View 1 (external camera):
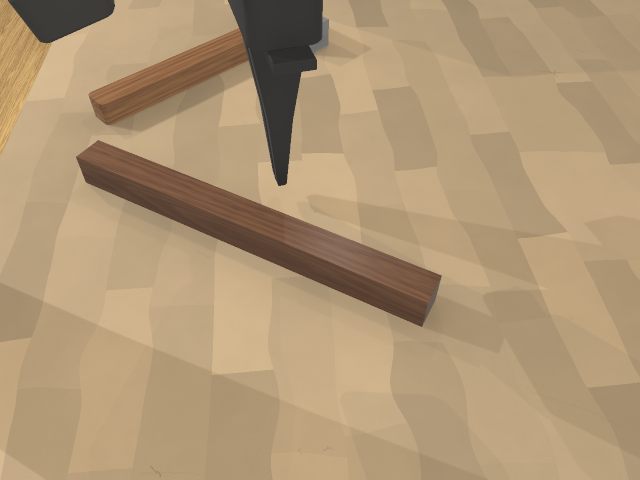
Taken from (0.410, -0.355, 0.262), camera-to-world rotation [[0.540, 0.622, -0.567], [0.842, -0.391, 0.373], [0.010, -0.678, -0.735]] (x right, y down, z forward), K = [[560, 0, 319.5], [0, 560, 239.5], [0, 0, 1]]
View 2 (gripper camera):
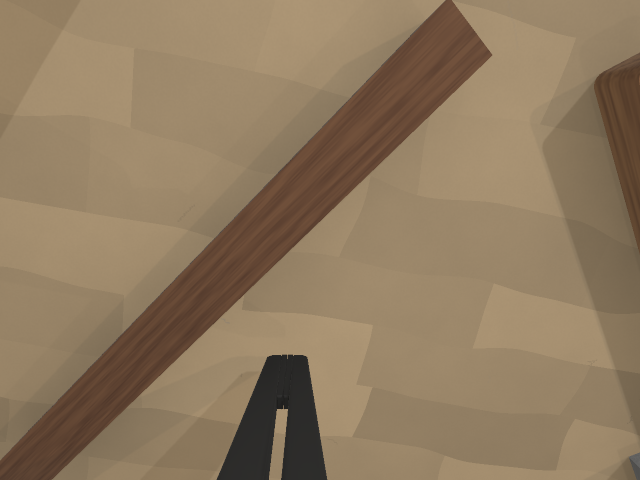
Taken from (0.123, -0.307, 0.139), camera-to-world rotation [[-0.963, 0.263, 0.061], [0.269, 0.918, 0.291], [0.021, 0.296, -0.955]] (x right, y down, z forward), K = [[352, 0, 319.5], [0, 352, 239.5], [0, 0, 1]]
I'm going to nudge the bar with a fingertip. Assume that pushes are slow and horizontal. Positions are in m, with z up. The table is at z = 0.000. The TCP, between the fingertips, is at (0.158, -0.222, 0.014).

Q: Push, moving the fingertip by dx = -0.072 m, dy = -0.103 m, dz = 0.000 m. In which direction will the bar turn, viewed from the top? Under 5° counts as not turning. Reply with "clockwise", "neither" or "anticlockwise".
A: anticlockwise
